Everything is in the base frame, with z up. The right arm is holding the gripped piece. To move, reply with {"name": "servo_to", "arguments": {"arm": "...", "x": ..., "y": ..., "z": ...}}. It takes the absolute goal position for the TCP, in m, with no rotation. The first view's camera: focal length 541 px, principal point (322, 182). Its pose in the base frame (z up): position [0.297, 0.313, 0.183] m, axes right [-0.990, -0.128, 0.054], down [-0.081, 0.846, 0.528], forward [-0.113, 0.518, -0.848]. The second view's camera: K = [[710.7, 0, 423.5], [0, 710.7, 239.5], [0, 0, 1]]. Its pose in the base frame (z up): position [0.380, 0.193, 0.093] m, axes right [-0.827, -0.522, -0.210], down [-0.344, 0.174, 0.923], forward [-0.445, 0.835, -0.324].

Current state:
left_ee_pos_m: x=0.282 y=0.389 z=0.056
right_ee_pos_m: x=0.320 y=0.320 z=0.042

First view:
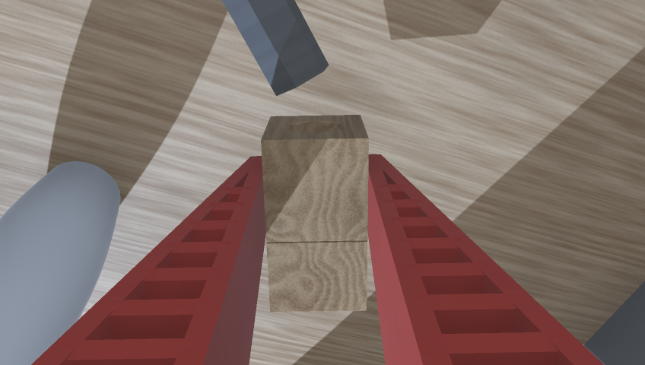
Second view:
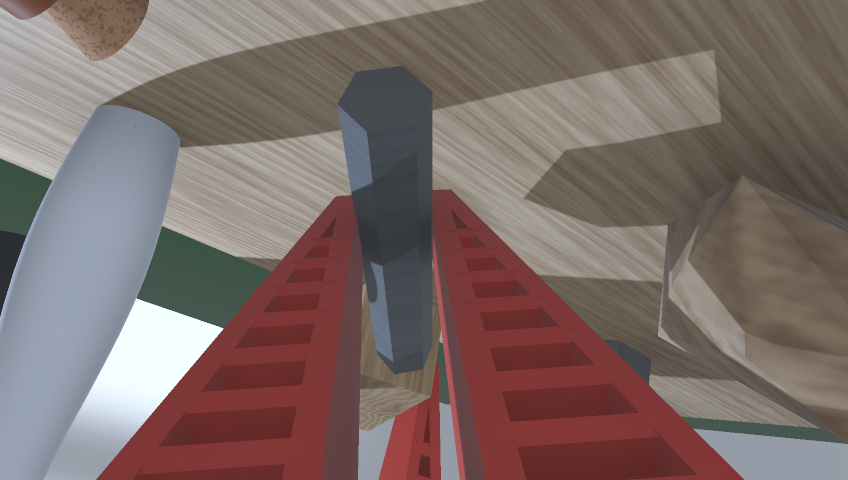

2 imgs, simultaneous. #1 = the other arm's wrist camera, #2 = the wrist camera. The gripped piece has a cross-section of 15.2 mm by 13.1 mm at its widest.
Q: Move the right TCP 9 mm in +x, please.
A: {"name": "servo_to", "arguments": {"arm": "right", "x": 0.329, "y": 0.320, "z": 0.042}}
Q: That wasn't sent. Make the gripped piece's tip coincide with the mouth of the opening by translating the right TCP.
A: {"name": "servo_to", "arguments": {"arm": "right", "x": 0.315, "y": 0.334, "z": 0.037}}
